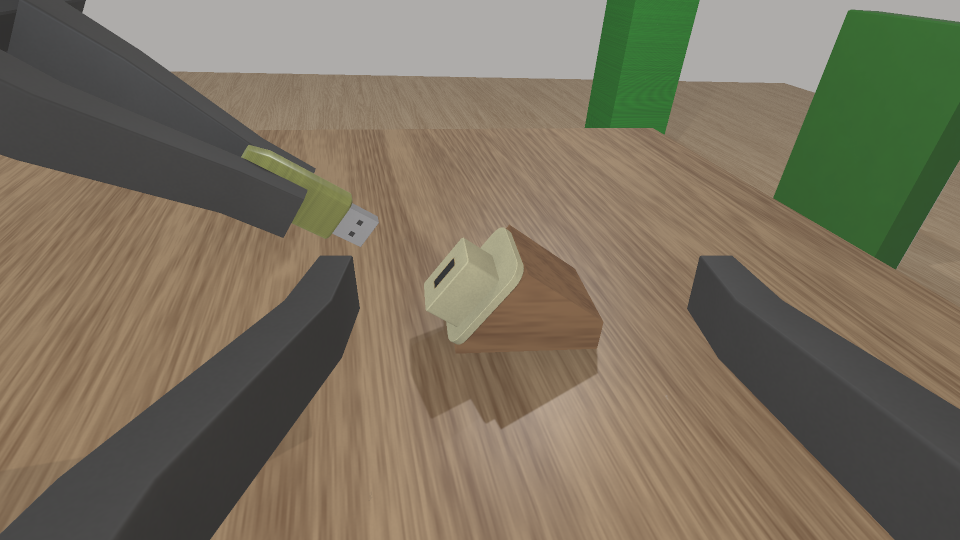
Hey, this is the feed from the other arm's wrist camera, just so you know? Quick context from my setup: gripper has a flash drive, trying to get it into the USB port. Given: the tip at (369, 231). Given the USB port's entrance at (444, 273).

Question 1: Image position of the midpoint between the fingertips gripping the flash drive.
(300, 201)

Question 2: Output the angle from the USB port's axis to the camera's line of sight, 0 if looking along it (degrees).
69°

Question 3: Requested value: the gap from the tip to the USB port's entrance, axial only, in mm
32.2 mm

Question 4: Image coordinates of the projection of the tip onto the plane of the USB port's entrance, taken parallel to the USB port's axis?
(442, 274)

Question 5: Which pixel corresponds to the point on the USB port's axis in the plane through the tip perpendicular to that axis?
(370, 230)

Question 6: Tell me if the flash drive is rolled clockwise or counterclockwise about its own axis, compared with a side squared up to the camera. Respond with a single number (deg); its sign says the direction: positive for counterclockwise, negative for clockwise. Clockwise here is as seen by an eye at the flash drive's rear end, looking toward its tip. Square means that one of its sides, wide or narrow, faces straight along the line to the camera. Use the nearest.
-27

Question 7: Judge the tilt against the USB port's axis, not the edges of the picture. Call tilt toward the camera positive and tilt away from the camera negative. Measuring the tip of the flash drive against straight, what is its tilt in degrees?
-8°

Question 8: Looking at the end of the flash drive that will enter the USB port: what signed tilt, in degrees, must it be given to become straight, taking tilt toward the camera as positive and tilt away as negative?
8°

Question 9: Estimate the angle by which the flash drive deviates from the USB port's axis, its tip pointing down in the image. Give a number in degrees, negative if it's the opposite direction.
-3

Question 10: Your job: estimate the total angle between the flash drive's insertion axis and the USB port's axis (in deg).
9°
